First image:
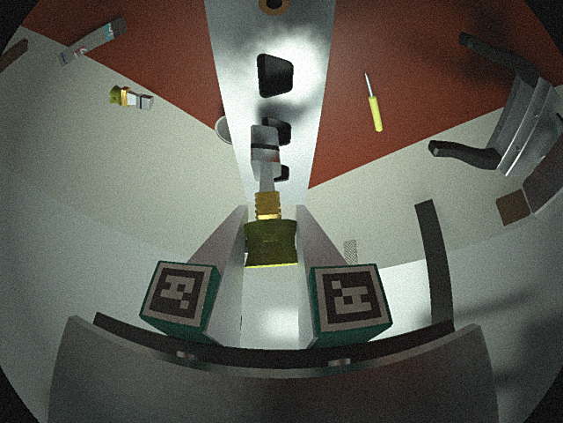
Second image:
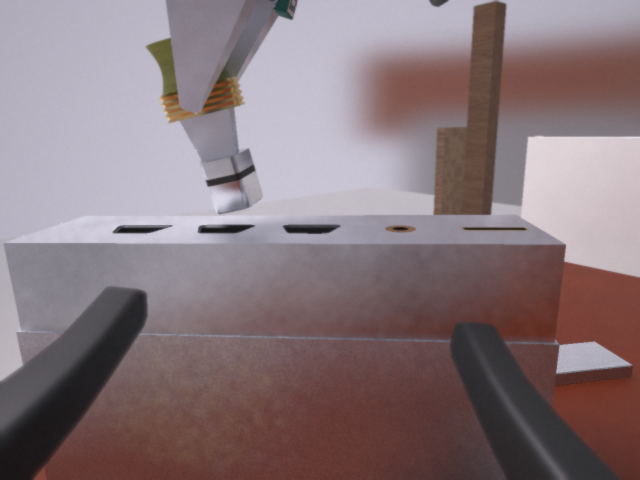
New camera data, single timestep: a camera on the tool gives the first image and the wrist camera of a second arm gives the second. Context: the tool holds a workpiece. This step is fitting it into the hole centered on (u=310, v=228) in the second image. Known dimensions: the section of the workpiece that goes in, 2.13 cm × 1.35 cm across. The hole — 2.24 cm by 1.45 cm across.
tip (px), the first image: (265,136)
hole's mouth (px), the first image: (275,76)
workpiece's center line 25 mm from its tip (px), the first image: (267,177)
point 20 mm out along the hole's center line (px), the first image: (270,95)
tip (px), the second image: (236,206)
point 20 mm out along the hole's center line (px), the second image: (308,179)
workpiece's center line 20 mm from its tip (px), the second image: (221,160)
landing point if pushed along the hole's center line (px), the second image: (238,226)
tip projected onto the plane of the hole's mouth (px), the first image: (266,127)
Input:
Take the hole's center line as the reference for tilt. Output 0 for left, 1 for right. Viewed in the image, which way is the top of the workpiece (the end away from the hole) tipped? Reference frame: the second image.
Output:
0
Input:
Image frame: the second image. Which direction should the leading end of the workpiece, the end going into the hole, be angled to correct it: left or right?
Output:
left
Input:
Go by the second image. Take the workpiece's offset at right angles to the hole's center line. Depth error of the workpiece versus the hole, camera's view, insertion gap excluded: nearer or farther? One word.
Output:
farther
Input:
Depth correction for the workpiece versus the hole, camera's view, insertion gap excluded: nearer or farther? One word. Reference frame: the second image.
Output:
nearer
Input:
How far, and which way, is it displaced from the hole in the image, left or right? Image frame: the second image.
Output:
29.3 mm left
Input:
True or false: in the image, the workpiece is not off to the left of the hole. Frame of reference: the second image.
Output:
False
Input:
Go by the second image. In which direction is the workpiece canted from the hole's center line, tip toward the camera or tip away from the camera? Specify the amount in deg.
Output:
6 degrees away
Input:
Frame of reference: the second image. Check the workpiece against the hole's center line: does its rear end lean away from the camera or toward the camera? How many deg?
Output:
6 degrees toward
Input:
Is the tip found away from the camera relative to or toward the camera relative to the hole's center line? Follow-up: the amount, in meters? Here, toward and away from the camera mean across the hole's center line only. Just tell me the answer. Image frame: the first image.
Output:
0.0315 m away
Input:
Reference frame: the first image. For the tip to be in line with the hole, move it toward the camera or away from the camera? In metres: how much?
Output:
0.0315 m toward
